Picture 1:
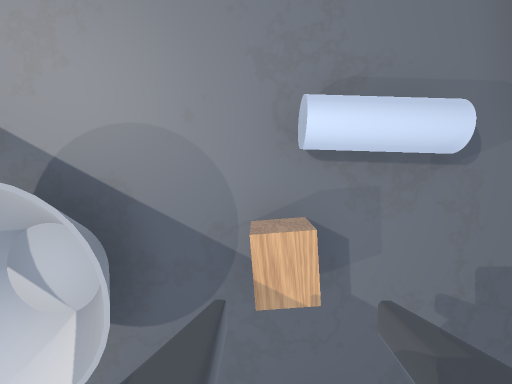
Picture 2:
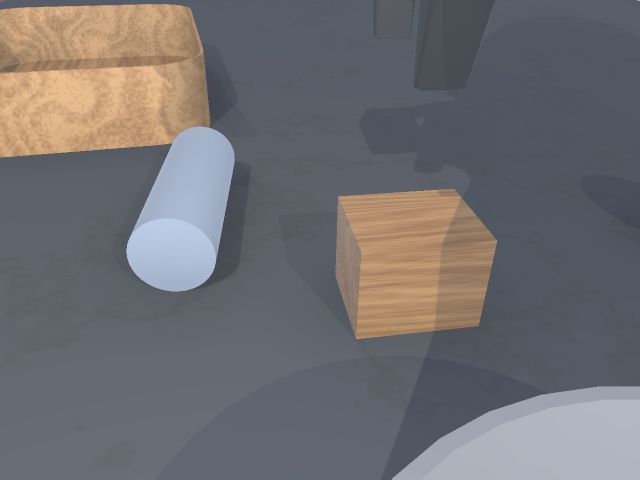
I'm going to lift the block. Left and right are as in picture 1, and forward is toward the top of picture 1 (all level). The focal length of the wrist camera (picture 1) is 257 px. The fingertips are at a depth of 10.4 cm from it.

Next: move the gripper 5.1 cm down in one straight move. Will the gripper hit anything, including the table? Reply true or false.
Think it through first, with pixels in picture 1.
Path of the gripper's tip: (302, 316) to (287, 266)
Height above the table: 10.1 cm to 5.0 cm
Nothing is in the way.
Answer: false
